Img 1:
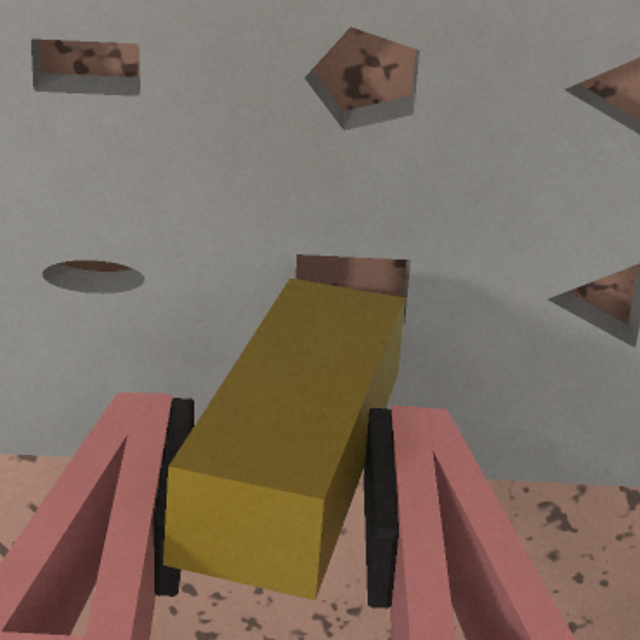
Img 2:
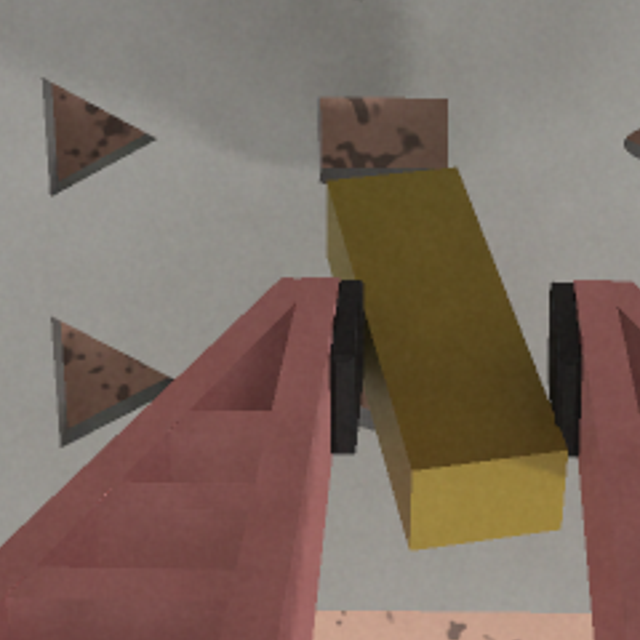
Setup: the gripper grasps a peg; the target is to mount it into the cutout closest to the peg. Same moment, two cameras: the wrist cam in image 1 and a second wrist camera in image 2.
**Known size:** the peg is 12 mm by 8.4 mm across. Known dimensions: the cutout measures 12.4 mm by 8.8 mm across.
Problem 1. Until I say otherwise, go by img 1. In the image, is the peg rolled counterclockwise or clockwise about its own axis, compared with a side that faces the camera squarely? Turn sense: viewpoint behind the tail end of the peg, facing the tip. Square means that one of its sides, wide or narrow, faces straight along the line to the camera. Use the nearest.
Counterclockwise
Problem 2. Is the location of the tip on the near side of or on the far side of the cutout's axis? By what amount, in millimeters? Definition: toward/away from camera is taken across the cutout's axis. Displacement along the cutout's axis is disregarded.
Near side, 3.1 mm
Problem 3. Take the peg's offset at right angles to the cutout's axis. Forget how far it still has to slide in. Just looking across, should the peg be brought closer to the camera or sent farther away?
farther away
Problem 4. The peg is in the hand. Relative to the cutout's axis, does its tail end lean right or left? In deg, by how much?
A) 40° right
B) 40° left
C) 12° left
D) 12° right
C
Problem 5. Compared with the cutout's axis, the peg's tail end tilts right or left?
Left
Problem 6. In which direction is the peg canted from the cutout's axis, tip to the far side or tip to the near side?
Far side
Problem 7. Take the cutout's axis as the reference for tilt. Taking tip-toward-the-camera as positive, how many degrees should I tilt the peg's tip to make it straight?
15 degrees
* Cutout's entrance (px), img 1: (351, 289)
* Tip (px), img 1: (343, 325)
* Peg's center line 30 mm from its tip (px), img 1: (267, 481)
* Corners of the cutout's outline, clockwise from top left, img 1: (296, 254), (410, 259), (404, 324), (293, 318)
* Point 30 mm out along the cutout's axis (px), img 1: (357, 499)
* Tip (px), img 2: (391, 211)
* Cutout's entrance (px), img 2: (383, 141)
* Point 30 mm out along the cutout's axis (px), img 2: (368, 274)
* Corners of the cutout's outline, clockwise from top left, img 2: (317, 97), (448, 98), (447, 184), (318, 183)
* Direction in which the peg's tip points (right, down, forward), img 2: [-0.22, -0.56, 0.80]
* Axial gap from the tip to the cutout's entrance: 9.9 mm
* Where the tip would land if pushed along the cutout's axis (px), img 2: (395, 170)
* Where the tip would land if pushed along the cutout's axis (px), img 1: (342, 267)
